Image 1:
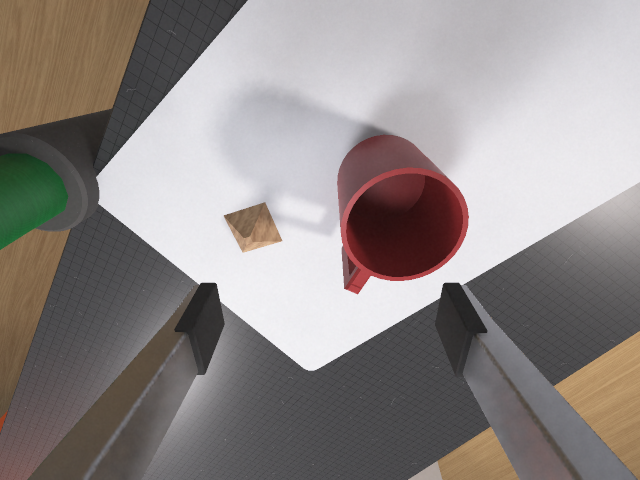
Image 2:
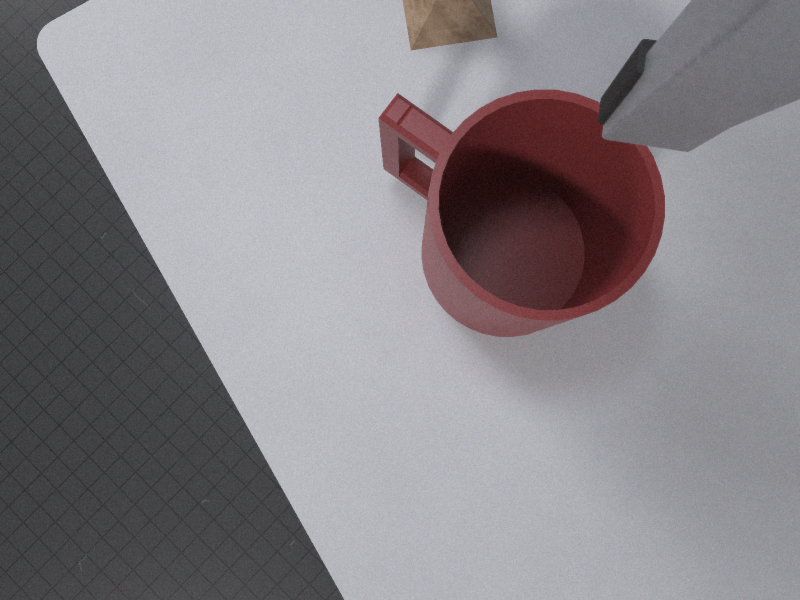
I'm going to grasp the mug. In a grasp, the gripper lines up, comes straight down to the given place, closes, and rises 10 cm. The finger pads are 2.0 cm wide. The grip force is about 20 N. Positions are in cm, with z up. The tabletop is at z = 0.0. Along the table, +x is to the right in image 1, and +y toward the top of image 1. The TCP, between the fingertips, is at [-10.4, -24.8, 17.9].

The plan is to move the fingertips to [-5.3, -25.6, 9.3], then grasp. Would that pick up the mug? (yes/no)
yes

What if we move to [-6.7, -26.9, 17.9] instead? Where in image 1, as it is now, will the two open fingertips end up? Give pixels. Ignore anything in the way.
[309, 342] and [514, 343]

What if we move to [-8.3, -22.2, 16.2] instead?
[271, 231] and [486, 231]
